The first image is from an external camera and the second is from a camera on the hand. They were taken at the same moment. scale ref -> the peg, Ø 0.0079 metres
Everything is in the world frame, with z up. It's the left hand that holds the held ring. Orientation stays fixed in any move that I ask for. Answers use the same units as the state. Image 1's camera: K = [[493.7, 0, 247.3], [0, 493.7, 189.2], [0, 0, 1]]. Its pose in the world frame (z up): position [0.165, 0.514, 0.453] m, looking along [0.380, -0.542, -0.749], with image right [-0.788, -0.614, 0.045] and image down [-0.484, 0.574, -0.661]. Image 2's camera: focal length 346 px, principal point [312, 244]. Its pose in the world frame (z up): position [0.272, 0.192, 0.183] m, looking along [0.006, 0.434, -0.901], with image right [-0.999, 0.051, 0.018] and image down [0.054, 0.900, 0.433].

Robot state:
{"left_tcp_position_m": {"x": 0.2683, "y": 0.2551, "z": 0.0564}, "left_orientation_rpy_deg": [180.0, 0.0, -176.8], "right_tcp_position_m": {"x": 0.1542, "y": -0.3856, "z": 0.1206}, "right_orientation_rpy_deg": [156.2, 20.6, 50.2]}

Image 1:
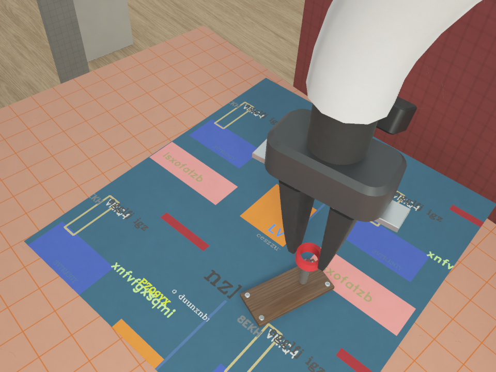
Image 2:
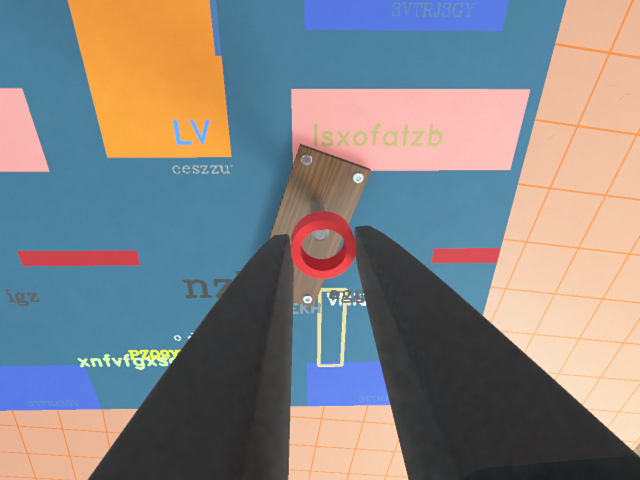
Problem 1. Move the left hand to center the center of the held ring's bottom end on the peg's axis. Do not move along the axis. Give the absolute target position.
{"x": 0.2689, "y": 0.2542, "z": 0.0564}
